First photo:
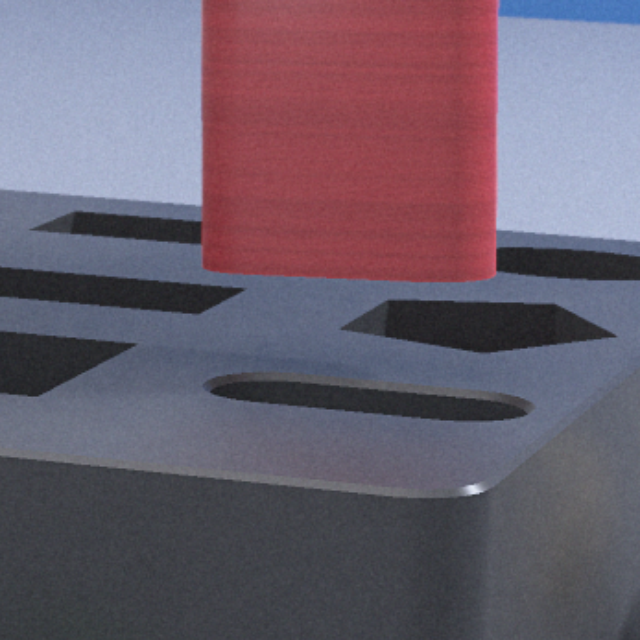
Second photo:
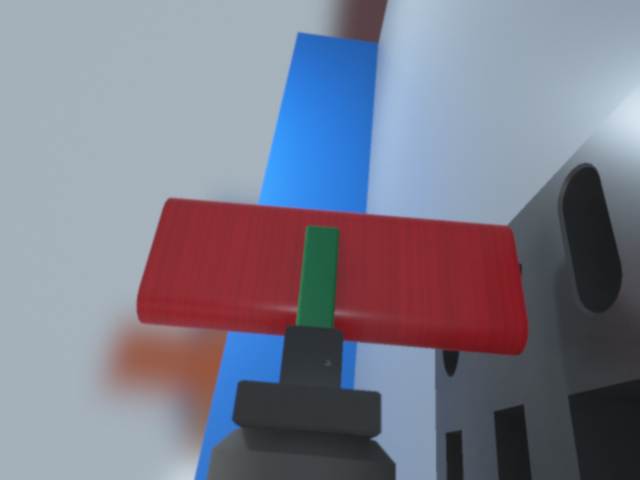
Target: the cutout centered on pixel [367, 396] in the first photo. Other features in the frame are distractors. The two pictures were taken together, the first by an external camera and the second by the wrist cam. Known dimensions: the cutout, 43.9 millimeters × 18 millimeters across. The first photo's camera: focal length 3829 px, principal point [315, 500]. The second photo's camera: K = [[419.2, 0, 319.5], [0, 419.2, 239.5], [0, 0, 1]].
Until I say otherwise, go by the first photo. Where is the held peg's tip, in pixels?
[348, 270]
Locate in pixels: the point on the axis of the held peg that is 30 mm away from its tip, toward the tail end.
[348, 54]
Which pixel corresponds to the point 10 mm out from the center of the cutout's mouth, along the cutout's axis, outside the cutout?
[370, 323]
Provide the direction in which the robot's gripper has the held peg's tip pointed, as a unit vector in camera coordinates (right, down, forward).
[0.00, 0.98, 0.19]
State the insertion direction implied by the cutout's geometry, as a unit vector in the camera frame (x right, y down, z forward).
[-0.03, 0.97, 0.24]
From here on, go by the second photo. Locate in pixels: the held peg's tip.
[509, 287]
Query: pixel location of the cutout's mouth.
[585, 235]
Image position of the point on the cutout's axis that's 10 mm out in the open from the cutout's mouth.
[550, 230]
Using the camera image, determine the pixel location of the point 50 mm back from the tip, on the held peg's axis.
[348, 273]
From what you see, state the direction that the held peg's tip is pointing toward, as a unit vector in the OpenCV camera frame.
[1.00, 0.08, -0.01]
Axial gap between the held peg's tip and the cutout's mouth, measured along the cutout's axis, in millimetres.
13.0 mm
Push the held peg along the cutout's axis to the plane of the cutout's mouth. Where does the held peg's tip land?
[550, 292]
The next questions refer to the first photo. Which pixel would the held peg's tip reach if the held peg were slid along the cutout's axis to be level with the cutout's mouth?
[345, 361]
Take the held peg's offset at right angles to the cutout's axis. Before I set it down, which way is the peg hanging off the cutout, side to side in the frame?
Left
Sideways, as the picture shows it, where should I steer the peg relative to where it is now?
Further right
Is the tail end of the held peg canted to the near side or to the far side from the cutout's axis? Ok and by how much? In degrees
far side, 3°
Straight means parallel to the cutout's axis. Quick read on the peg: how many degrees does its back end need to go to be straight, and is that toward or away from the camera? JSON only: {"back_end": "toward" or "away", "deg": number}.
{"back_end": "toward", "deg": 3}
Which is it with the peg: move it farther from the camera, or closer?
Move it closer to the camera, 22.0 mm.
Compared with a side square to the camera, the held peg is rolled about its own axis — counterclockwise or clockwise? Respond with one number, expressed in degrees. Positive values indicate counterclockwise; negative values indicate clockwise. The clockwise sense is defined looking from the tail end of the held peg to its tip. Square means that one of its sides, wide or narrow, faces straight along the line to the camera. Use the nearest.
-17
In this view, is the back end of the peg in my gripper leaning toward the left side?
Yes
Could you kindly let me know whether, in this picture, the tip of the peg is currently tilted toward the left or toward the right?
The tip is tilted toward the right.
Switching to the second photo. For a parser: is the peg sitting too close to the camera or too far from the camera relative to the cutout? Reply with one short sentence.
It is too far from the camera.
